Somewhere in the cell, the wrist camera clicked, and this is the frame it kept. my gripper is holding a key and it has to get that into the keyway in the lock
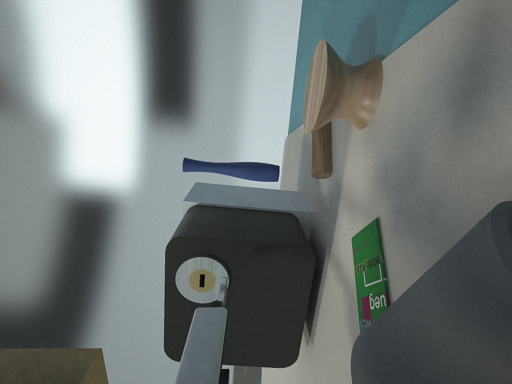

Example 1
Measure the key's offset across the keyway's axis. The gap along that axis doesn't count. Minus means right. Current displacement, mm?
-10.3 mm
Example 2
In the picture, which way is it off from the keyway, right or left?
right
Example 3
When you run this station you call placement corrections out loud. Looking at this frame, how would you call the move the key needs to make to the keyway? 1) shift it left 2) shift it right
1
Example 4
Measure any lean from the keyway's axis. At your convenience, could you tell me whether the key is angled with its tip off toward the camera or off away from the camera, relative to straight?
Toward
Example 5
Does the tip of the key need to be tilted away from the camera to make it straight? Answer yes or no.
yes
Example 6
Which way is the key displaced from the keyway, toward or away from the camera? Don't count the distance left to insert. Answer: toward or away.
toward
